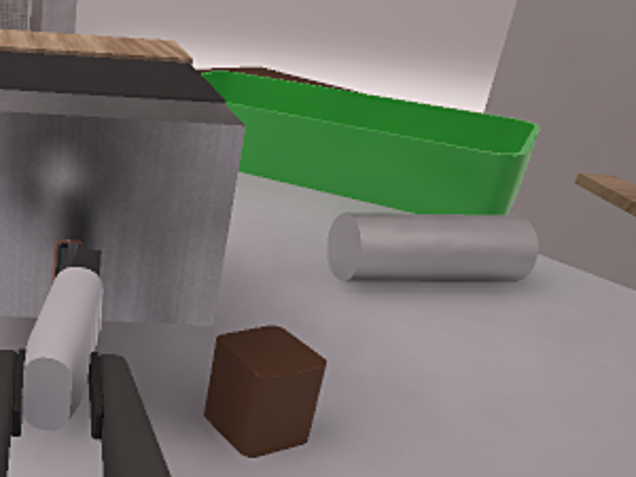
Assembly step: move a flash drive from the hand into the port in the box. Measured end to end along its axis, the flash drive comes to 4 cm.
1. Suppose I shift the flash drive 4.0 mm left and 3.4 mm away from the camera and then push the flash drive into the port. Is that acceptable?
No. Tilt the flash drive's tail end 10° right, pivoting on its tip. Then make that move, and guide it straight in.
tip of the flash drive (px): x=87, y=277
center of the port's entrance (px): x=67, y=270
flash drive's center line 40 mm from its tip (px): x=46, y=394
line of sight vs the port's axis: 25°
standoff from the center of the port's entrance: 10.8 mm
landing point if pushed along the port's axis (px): x=85, y=254
